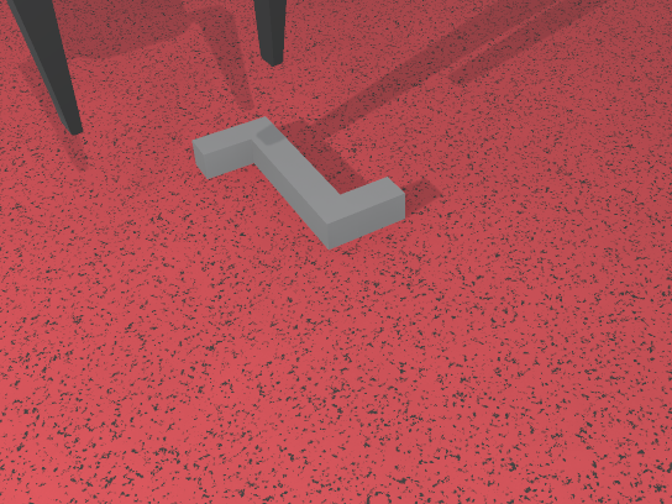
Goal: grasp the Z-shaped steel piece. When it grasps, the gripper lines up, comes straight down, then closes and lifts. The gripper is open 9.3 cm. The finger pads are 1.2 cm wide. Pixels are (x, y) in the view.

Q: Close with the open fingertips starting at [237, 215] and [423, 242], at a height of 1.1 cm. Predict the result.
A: It slips out as the fingers close.
